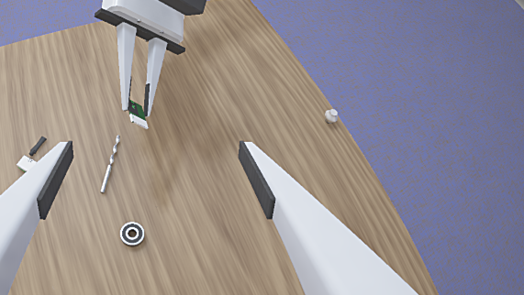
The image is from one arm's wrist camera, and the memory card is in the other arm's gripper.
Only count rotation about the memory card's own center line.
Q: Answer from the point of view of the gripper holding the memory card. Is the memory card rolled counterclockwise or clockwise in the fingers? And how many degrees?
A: 10° counterclockwise
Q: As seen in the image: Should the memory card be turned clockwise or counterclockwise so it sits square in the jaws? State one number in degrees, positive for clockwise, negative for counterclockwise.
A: -10
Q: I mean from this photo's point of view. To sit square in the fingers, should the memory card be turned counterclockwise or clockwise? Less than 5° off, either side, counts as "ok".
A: counterclockwise
